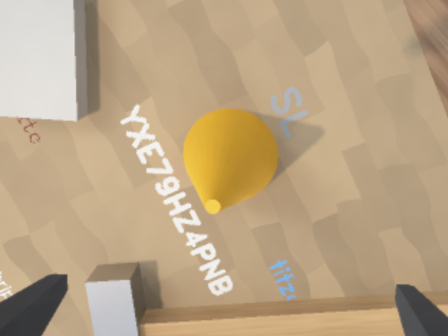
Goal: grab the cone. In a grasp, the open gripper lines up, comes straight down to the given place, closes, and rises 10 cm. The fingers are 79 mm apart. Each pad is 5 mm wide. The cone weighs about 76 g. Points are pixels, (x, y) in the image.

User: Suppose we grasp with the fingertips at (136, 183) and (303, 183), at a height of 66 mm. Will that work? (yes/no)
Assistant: yes
